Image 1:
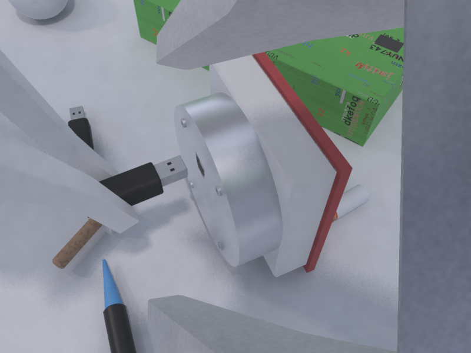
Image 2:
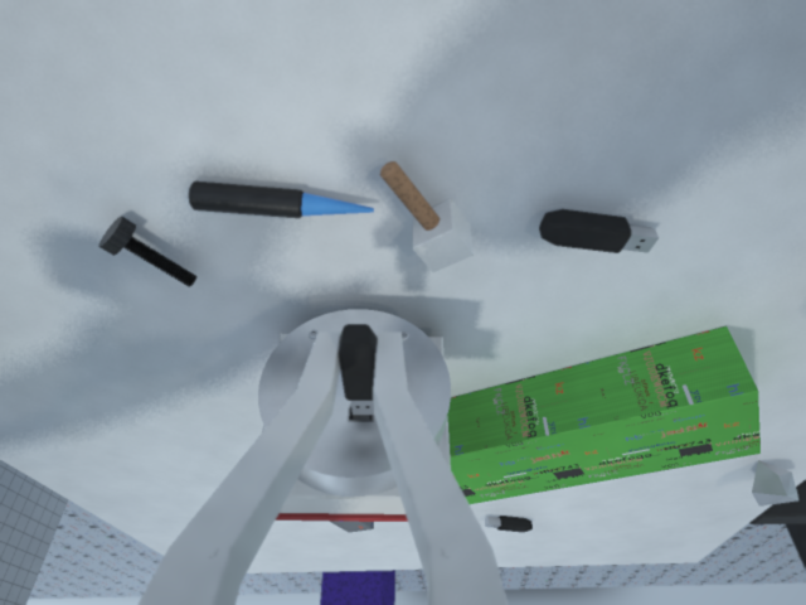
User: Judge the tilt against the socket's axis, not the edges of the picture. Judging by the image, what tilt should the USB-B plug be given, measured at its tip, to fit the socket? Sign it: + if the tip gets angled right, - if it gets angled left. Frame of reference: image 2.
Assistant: -1.7°
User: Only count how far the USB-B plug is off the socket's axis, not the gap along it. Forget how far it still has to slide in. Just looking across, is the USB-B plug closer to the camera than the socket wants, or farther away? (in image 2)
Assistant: closer
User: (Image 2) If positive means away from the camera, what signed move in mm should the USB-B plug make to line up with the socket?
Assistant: +1.6 mm
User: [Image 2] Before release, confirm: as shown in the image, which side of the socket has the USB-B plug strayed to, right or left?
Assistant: Right
